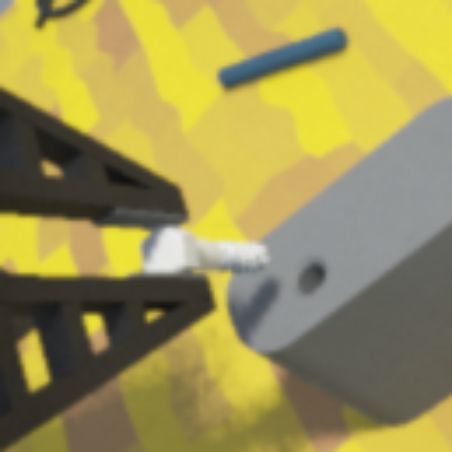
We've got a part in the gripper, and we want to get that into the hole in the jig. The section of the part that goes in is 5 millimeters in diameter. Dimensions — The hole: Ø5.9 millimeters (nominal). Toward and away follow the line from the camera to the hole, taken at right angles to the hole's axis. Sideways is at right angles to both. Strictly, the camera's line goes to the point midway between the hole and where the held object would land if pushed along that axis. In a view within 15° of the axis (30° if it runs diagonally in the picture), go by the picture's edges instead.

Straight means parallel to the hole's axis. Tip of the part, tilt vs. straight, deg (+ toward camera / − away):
-20°
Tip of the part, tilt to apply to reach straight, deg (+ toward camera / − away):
20°
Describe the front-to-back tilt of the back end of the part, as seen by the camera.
Leaning toward the camera
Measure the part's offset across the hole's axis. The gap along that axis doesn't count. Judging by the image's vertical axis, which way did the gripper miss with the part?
Down
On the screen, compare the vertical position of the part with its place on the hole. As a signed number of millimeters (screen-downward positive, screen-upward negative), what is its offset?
+3 mm
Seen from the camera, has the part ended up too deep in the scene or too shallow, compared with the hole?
Too deep
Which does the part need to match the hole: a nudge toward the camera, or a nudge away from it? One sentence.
It needs a nudge toward the camera.
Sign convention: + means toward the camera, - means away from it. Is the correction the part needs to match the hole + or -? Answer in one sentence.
The correction is +.
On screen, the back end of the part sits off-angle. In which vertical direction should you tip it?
Up
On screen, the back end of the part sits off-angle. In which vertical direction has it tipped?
Down
